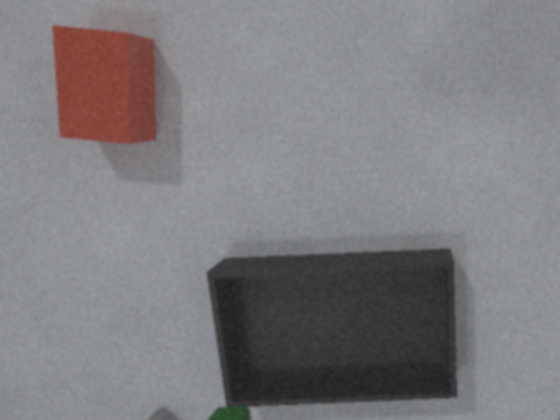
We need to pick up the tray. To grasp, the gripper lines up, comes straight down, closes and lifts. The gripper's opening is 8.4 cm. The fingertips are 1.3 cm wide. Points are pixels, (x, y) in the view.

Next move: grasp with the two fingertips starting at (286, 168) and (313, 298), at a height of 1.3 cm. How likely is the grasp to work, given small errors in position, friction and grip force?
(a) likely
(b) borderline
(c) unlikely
a
